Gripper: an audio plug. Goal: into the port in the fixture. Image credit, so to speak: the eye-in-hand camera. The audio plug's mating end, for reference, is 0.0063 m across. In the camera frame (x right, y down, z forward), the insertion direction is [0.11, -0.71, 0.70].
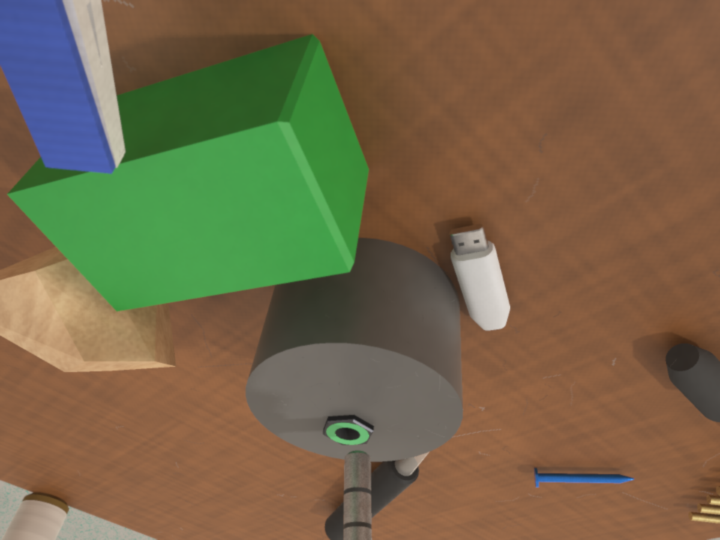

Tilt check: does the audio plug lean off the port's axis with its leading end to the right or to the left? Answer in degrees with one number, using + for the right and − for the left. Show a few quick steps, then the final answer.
Leading end at (357, 453)
10 mm back along its center line: (357, 495)
If it were straight, that would be at (353, 494)
The difference has a component of 4.8 px to the right
At about 4.3 px/mm, that's 4.8 / 4.3 = 1.1 mm
Its rear end leans asin(1.1 / 10) = 6° that way, so its leading end points to the left
=> -6
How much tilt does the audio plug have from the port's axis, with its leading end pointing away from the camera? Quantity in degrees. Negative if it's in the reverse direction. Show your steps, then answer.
If it were straight, the audio plug would be seen about 63° from end-on
It's seen about 69° from end-on
Its rear end leans 69 - 63 = 6° further from the camera, so its leading end points nearer to the camera
=> -6
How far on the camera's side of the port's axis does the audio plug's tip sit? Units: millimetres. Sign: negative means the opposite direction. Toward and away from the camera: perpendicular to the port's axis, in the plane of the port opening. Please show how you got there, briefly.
Leading end at (357, 453), port at (347, 433)
Gap along the axis ≈ 6.2 mm
Pushed straight in, it lands at (360, 430)
Its miss has a component of 4.6 px nearer to the camera
Scale that way ≈ 1.96 px/mm
Offset = 4.6 / 1.96 = 2.3 mm
=> +2.3
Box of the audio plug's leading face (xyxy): [348, 450, 366, 457]
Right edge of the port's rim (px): (360, 435)
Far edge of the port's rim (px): (346, 440)
